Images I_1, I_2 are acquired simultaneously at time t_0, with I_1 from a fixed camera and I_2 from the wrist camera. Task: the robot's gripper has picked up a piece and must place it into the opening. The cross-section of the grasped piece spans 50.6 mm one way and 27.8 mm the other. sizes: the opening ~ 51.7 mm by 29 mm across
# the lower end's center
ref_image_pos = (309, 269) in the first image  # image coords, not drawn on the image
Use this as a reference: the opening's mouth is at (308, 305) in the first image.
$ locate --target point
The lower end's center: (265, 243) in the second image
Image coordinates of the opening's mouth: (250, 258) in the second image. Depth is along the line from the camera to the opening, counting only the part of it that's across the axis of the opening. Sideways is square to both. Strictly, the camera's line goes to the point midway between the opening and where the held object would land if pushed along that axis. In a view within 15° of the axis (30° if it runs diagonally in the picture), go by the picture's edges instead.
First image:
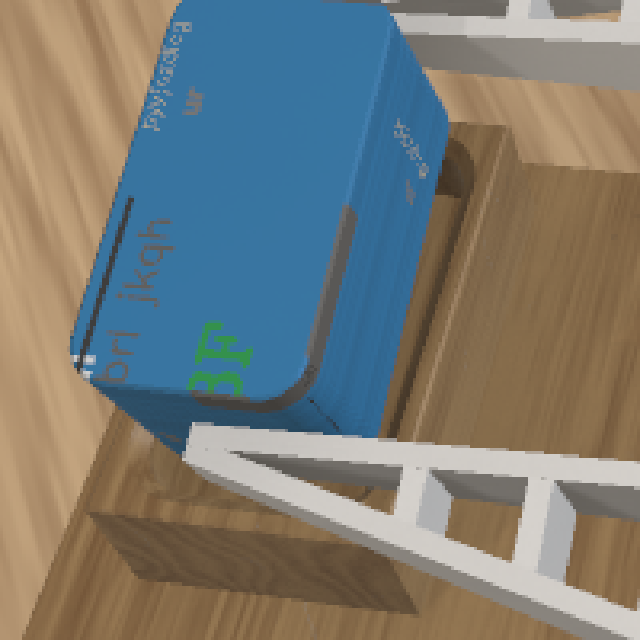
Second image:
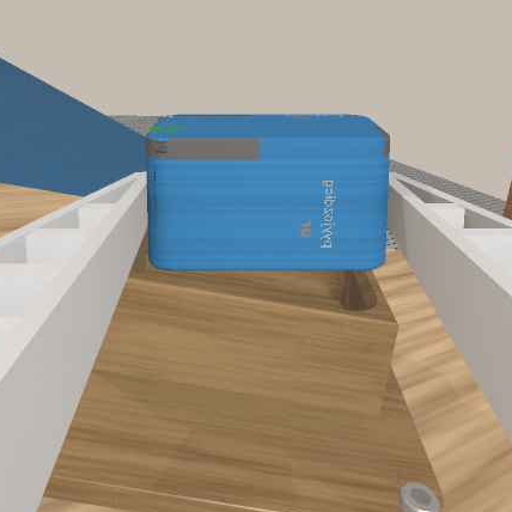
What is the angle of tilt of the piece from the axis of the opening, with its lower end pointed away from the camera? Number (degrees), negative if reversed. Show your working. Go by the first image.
If it were straight, the piece would be seen about 36° from end-on
It's seen about 29° from end-on
Its back end leans 36 - 29 = 7° closer to the camera, so its lower end points farther from the camera
Answer: 7
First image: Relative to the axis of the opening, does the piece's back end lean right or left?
left
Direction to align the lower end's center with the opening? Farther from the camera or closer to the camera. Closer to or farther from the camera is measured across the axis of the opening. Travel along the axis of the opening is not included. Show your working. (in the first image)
The first image: lower end at (309, 269), opening at (308, 305)
The second image: lower end at (265, 243), opening at (250, 258)
Let g be the gap along the axis, d the offset away from the first image's camera, and s the offset to the right in the first image
s ≈ 2.1 mm
In the first image it looks 4.0 mm out along the axis: 0.57 g + 0.82 d - 0.01 s = 4.0
In the second image it looks 3.9 mm out along the axis: 0.91 g + 0.28 d - 0.29 s = 3.9
Solving: g = 4.4 mm, d = 1.9 mm
Answer: closer
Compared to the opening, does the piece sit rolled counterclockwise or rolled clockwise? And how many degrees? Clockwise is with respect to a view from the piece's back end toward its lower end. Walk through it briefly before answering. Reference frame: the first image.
Across its lower end, its midline runs from (259, 463) to (355, 92)
Matched to the opening, that would run from (256, 463) to (358, 92)
So it's rolled about 1° counterclockwise
Answer: counterclockwise, 1°
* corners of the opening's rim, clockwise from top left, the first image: (265, 129), (470, 147), (358, 509), (129, 480)
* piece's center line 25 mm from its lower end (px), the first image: (243, 188)
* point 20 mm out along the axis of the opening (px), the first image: (264, 219)
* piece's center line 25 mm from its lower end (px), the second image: (265, 137)
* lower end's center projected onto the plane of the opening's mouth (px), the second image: (261, 261)
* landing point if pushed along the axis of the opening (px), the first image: (318, 287)
